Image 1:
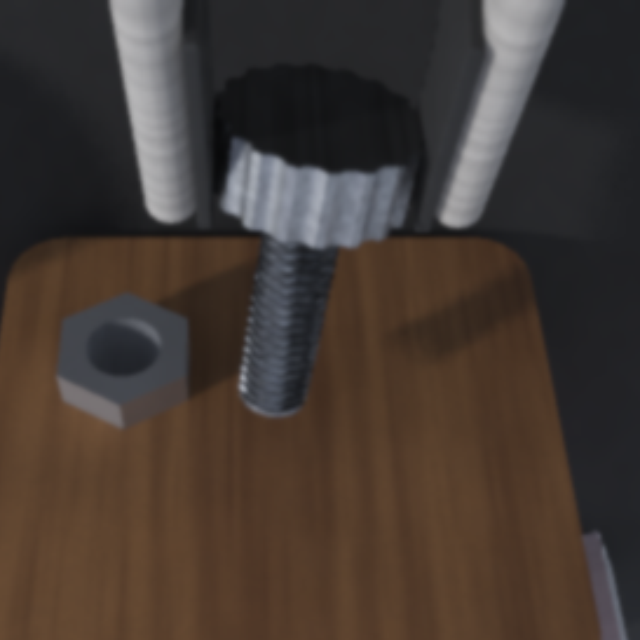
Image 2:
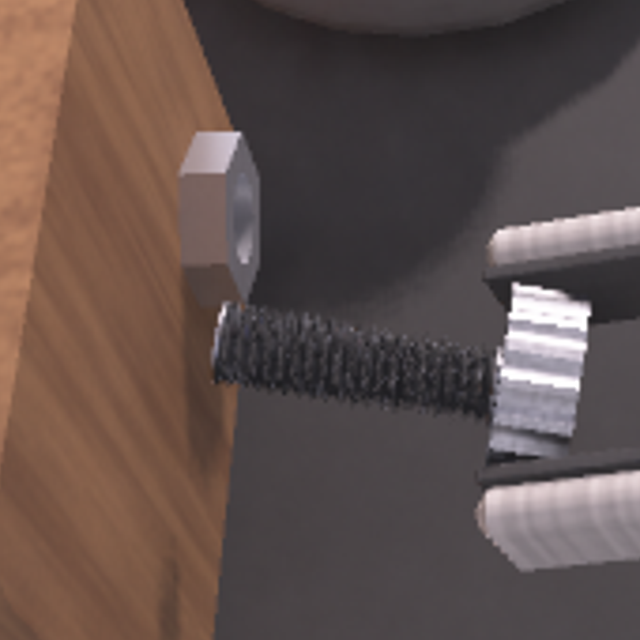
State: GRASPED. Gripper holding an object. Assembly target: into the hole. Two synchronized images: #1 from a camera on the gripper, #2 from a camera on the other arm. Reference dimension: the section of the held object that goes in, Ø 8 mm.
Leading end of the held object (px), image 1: [273, 395]
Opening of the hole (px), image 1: [123, 346]
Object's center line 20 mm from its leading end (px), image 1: [300, 243]
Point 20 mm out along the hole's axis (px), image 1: [100, 213]
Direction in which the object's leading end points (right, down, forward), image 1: [-0.12, 0.61, 0.78]
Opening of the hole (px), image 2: [243, 218]
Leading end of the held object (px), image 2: [218, 342]
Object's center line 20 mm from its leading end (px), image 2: [433, 376]
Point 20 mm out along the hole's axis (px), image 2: [443, 214]
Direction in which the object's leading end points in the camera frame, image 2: [-0.99, -0.16, -0.02]
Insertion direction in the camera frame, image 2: [-1.00, 0.02, 0.07]
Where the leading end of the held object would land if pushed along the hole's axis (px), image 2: [208, 342]
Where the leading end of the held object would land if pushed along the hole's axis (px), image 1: [272, 399]

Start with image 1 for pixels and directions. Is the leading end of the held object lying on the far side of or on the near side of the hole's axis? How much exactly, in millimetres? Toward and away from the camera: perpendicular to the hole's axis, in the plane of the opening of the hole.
9.3 mm to the near side

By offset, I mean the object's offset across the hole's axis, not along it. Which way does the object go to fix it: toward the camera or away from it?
Away from the camera, 9.3 mm.

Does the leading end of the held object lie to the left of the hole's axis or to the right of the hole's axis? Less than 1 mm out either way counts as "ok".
Right

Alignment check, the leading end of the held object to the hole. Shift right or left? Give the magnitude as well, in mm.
17.0 mm left

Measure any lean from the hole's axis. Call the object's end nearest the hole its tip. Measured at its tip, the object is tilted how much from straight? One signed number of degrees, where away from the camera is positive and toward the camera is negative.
-9°

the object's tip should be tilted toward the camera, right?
no
